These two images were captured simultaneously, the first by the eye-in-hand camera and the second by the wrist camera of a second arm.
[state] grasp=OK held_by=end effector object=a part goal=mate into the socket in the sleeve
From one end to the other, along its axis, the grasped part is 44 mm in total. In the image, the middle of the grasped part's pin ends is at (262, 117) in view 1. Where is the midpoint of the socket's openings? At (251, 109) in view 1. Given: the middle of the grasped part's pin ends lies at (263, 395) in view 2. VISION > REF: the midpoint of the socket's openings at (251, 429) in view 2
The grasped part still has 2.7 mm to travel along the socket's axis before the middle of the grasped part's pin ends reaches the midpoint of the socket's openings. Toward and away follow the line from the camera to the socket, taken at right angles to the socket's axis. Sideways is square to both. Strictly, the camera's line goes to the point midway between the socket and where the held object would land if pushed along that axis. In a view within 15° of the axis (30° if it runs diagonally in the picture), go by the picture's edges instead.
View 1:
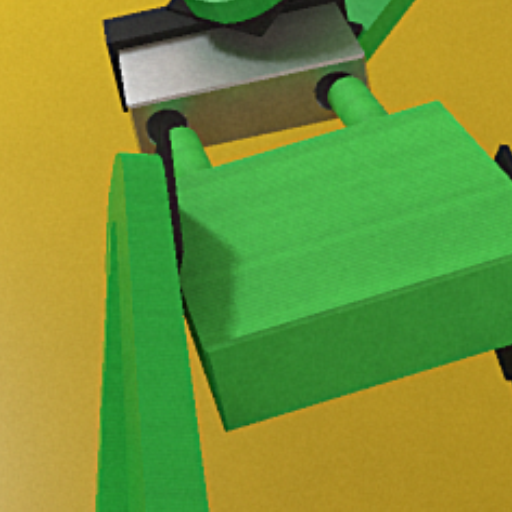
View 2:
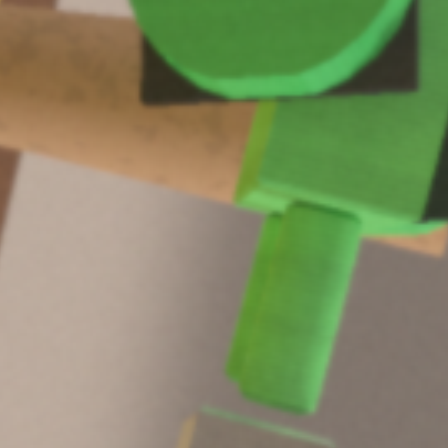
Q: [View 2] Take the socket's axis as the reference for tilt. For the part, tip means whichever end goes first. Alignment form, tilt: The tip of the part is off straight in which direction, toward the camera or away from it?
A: The tip is off straight by 6.3° away from the camera.
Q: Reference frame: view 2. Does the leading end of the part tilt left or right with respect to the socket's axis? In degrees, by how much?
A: left, 1.1 degrees
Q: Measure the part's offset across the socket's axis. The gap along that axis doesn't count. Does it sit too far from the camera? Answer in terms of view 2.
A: No.
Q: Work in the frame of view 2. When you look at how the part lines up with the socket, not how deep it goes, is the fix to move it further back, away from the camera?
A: Yes
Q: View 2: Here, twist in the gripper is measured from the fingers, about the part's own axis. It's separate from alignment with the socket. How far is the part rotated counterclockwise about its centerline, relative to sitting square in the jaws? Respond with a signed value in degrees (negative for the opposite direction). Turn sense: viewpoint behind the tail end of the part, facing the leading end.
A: +18.9
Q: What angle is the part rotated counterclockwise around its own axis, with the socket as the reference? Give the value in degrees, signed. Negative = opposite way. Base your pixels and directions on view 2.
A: +0.8
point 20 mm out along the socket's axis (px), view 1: (282, 197)
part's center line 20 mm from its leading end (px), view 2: (328, 152)
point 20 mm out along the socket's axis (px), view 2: (309, 188)
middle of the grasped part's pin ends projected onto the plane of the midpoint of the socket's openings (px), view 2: (255, 429)
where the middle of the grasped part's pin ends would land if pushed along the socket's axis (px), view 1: (258, 106)
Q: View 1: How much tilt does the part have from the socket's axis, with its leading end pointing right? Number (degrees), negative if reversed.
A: -6.3
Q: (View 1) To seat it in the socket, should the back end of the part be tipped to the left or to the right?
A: left
